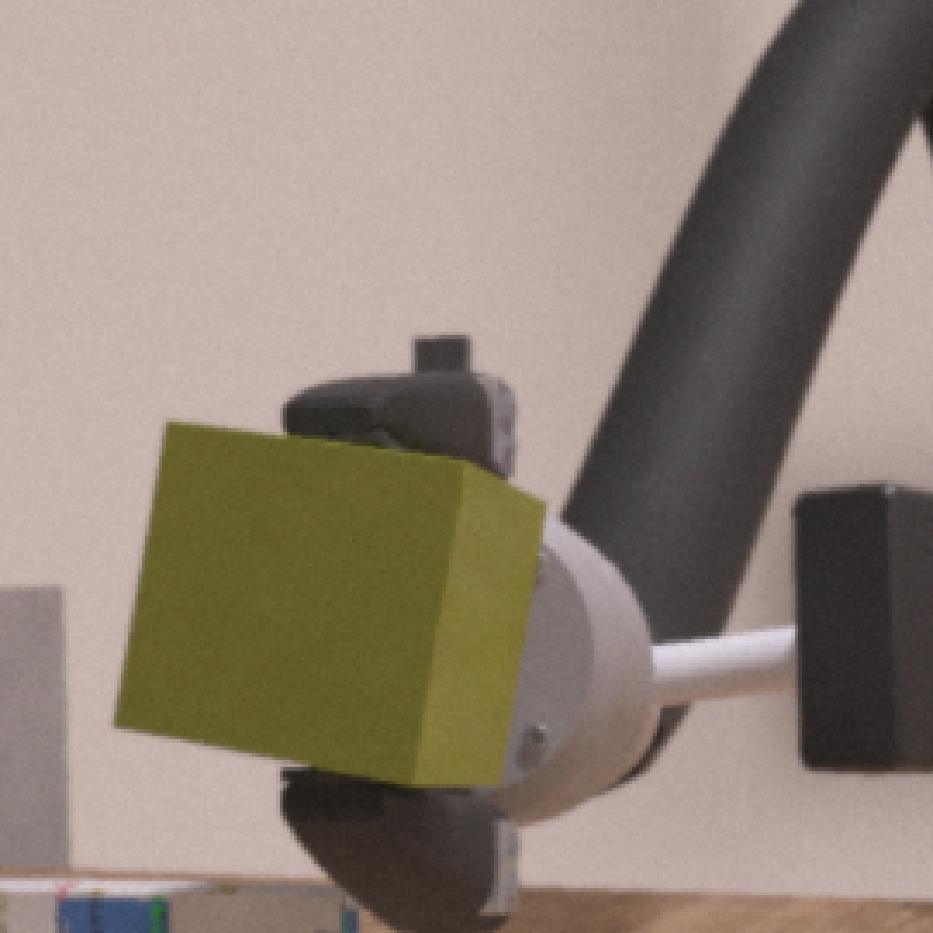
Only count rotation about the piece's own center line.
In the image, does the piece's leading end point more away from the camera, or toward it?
toward

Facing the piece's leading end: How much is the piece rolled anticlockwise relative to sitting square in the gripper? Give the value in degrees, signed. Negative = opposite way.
-10.6

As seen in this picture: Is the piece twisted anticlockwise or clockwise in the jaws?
clockwise

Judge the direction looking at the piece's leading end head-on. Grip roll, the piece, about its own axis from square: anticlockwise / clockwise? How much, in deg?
10.6° clockwise
